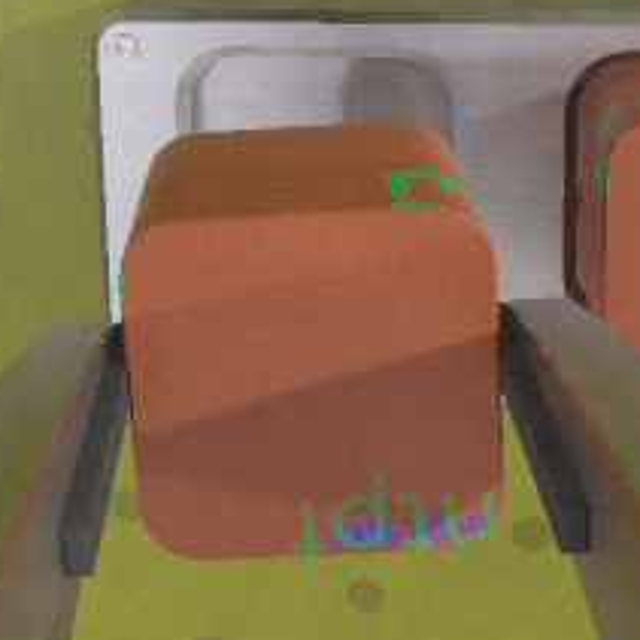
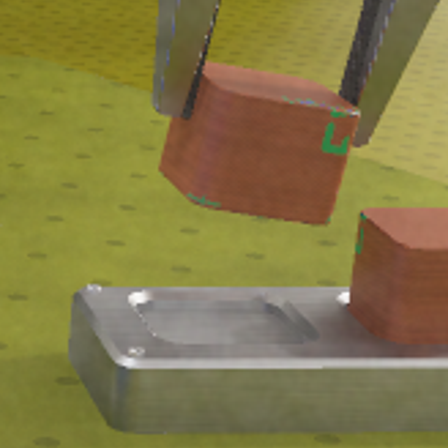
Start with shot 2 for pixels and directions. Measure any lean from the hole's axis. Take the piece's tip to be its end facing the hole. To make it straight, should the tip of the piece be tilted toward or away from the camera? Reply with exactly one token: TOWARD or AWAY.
AWAY

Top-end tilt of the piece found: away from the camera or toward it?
The top end is tilted 2° away from the camera.

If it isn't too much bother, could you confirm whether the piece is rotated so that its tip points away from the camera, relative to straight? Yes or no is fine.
No

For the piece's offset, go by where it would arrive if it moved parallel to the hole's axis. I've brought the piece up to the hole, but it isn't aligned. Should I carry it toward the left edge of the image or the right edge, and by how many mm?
The left edge, 2 mm

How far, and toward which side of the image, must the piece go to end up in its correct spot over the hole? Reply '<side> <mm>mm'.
left 2mm

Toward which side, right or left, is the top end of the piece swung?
right

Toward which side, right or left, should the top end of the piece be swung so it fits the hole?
left

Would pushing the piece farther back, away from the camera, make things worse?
Yes

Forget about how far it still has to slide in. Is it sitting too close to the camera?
No

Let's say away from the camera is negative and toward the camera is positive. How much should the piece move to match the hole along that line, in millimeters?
+1 mm
